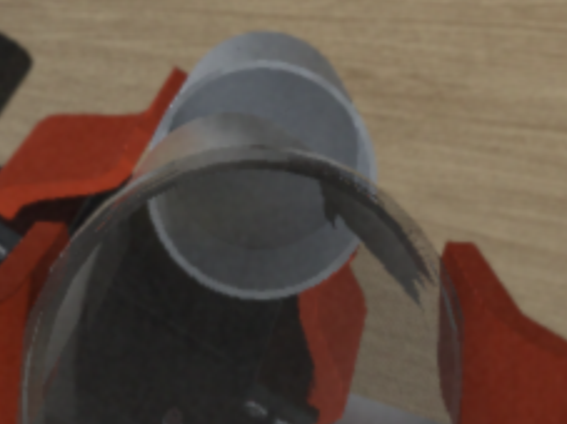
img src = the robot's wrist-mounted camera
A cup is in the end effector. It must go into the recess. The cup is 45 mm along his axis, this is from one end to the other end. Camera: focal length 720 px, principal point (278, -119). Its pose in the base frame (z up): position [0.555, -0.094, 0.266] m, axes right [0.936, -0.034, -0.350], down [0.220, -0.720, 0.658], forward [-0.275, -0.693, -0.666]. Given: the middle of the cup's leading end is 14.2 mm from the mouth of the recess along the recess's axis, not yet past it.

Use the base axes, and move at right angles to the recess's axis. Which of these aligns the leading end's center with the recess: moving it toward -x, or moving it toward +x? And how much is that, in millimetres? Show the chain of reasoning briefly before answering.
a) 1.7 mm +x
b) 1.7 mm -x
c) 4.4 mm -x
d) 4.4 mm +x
Move to the right ≈ 5.0 mm, along [0.95, -0.11, -0.29]
Move further from the camera ≈ -2.2 mm, along [0.15, -0.65, 0.75]
x: 5.0 × 0.95 + -2.2 × 0.15 = 4.4 mm
So: d
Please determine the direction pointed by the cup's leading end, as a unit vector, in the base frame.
[-0.36, -0.75, -0.56]
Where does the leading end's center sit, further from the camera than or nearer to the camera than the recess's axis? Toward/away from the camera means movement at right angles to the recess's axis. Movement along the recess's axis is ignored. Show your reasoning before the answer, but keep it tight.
Leading end at (228, 217), recess at (261, 177)
Gap along the axis ≈ 14.2 mm
Pushed straight in, it lands at (232, 187)
Its miss has a component of 12.3 px further from the camera
Scale that way ≈ 5.7 px/mm
Offset = 12.3 / 5.7 = 2.2 mm
So: further
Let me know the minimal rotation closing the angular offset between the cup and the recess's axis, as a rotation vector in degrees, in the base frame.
[2, -4, 4]
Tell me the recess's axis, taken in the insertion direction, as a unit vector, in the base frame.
[-0.26, -0.75, -0.60]
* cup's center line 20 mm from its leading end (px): (235, 272)
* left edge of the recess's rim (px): (153, 167)
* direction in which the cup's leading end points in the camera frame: [-0.11, 0.09, 0.99]
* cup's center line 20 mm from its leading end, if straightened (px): (219, 273)
